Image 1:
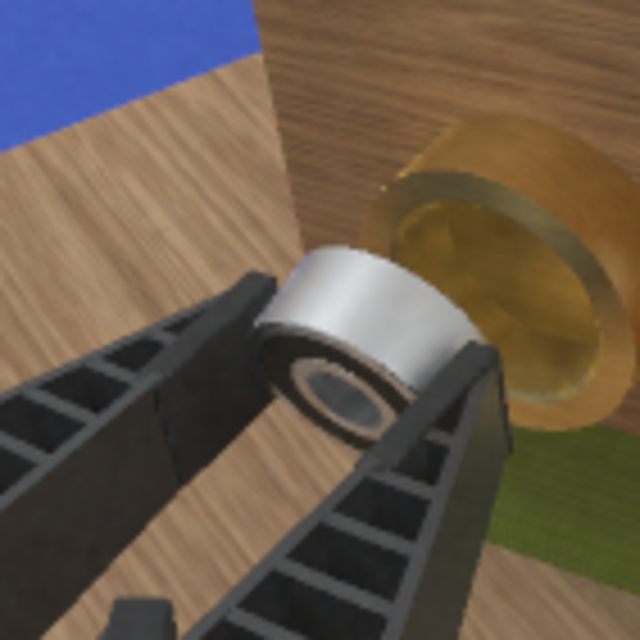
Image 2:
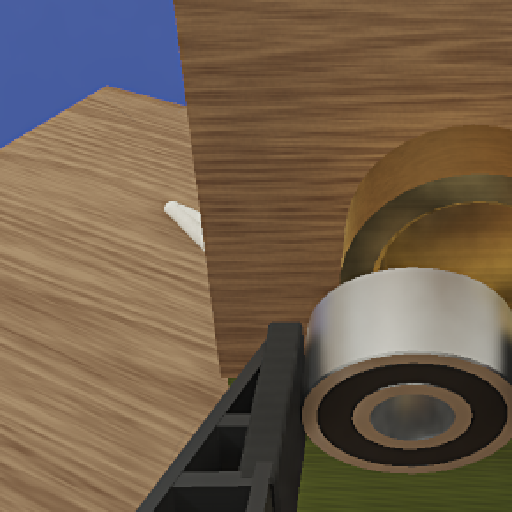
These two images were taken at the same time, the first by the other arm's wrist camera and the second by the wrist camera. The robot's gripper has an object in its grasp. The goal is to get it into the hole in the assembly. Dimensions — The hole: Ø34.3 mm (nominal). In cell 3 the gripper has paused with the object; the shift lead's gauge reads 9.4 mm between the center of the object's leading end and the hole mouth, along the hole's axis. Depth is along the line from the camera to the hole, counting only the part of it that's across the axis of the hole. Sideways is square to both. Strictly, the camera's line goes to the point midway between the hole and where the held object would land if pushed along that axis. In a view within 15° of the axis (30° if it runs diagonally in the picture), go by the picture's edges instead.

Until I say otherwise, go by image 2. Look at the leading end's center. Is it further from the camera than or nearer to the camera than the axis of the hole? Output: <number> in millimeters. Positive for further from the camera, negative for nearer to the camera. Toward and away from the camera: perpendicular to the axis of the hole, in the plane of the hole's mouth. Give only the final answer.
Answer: 0
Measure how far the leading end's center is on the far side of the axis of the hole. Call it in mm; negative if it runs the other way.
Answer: 0
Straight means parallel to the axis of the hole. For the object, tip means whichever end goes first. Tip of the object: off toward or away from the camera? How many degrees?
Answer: Toward, 13°
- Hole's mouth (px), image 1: [493, 305]
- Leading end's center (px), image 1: [395, 326]
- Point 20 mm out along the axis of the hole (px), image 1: [417, 387]
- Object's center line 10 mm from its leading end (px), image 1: [360, 377]
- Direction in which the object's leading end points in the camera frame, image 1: [0.49, -0.65, 0.58]
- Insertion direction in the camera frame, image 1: [0.54, -0.46, 0.71]
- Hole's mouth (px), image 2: [476, 289]
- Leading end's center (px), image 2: [411, 333]
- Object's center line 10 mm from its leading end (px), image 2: [412, 391]
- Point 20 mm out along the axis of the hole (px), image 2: [484, 379]
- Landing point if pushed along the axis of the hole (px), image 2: [412, 293]
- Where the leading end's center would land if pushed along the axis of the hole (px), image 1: [430, 289]
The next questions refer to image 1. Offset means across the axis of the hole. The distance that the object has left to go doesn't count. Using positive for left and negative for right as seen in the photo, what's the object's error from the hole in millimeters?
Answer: +8 mm
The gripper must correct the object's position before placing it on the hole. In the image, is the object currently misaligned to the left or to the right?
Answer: To the left
